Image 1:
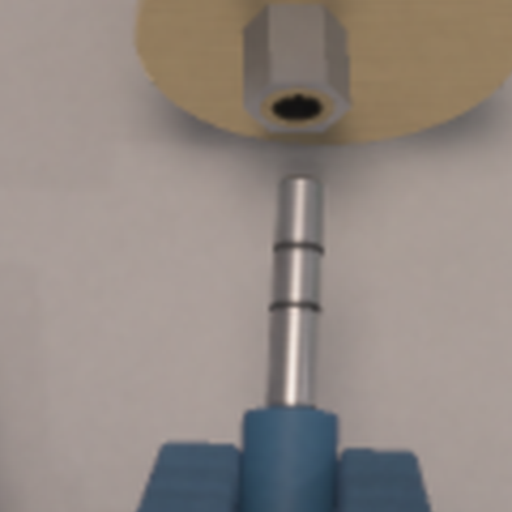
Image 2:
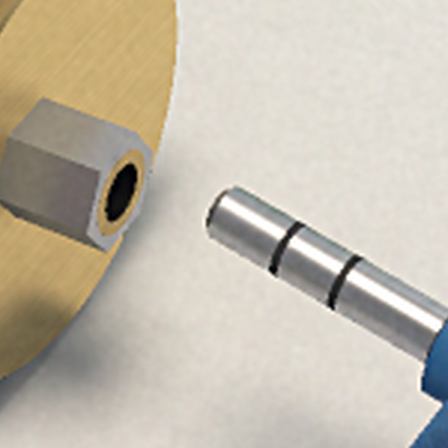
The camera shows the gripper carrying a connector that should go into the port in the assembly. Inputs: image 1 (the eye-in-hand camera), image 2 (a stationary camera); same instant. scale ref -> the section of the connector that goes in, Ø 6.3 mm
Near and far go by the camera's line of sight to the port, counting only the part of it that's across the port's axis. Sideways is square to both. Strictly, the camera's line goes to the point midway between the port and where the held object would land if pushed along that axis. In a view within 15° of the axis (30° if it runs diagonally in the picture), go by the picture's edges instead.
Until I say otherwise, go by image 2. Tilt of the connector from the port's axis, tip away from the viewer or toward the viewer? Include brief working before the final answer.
If it were straight, the connector would be seen about 68° from end-on
It's seen about 72° from end-on
Its back end leans 72 - 68 = 4° away from the viewer, so its tip points toward the viewer
So: toward

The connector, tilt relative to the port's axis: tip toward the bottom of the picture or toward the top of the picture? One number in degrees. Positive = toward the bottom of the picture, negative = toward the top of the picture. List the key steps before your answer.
Tip at [217, 207]
20 mm back along its center line: [370, 297]
If it were straight, that would be at [378, 268]
The difference has a component of 29.1 px toward the bottom of the picture
At about 9.55 px/mm, that's 29.1 / 9.55 = 3.0 mm
Its back end leans asin(3.0 / 20) = 9° that way, so its tip points toward the top of the picture
So: -9

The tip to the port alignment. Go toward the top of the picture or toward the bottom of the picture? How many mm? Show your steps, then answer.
Tip at [217, 207], port at [121, 192]
Gap along the axis ≈ 12.6 mm
Pushed straight in, it lands at [119, 170]
Its miss has a component of 19.8 px toward the top of the picture
Scale that way ≈ 9.19 px/mm
Offset = 19.8 / 9.19 = 2.2 mm
So: 2.2 mm down

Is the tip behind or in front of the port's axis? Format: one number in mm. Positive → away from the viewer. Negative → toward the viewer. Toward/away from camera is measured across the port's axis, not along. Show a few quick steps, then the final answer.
Image 2: tip at [217, 207], port at [121, 192]
Image 1: tip at [301, 180], port at [297, 108]
Let g be the gap along the axis, d the offset away from image 2's camera, and s the offset downward in image 2
s ≈ -2.2 mm
In image 2 it looks 10.5 mm out along the axis: 0.91 g + 0.41 d = 10.5
In image 1 it looks 0.2 mm across the axis (right is positive): 0.62 d - 0.78 s = 0.2
Solving: g = 12.6 mm, d = -2.4 mm
So: -2.4
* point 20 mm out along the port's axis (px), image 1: [302, 244]
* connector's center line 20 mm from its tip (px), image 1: [294, 334]
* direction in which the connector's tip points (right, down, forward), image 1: [0.02, -0.95, 0.31]
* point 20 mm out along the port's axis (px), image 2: [276, 251]
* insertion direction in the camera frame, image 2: [-0.89, -0.24, 0.39]
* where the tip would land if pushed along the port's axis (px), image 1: [298, 95]

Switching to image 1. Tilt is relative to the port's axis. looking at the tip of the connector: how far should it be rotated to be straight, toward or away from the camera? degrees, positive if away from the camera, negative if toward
+9°

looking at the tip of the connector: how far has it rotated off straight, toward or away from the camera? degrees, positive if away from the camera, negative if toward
-9°
